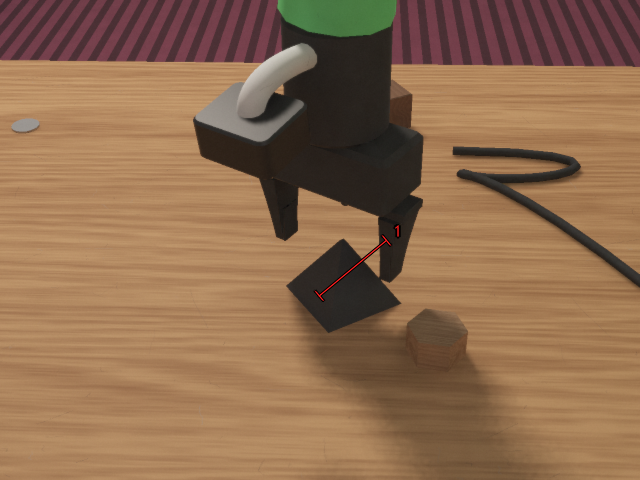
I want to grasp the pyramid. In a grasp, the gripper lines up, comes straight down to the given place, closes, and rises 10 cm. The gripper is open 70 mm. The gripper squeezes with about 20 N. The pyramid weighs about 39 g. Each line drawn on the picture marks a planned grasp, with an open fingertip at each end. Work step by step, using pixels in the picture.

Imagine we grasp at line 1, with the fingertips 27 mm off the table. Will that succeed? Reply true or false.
Open fingertips: [319, 295] and [386, 240]
Way in: clear.
The fingers overlap it by 15 mm from their tips.
They meet a corner or a slope.
That's too steep for friction to hold.
Answer: false
